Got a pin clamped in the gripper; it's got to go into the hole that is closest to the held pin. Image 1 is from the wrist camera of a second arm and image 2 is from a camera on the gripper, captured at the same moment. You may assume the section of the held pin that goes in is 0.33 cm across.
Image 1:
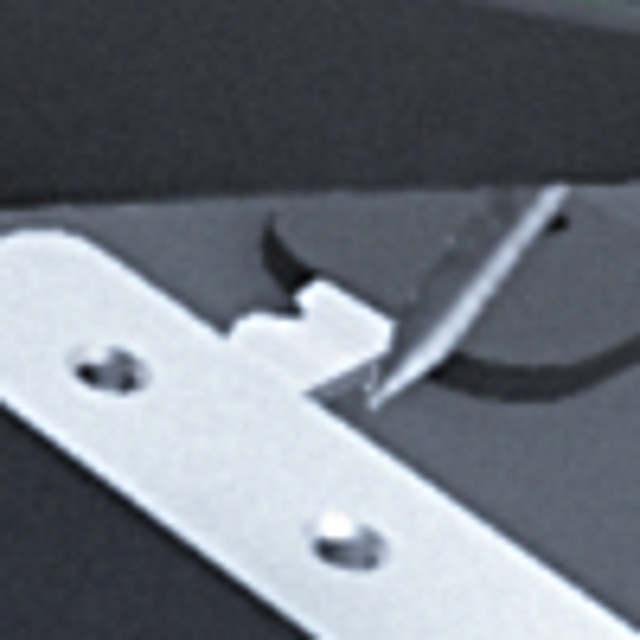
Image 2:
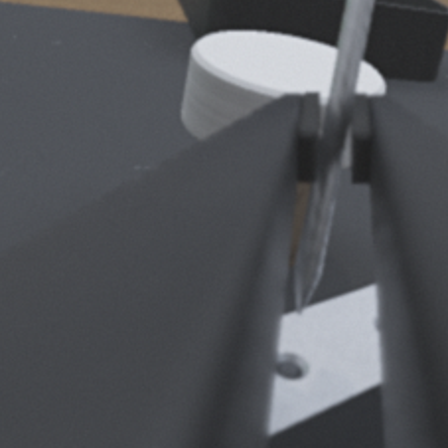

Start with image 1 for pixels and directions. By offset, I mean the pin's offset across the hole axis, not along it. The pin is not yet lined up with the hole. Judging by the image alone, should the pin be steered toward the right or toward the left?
Toward the right
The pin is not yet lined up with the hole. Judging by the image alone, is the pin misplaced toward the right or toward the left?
Toward the left
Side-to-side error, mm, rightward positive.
-1.1 mm
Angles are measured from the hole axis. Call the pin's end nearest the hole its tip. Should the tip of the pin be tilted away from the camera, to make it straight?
Yes
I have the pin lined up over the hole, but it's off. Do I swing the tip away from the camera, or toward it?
Away from the camera.
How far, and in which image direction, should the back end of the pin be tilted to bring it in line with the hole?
19° to the left
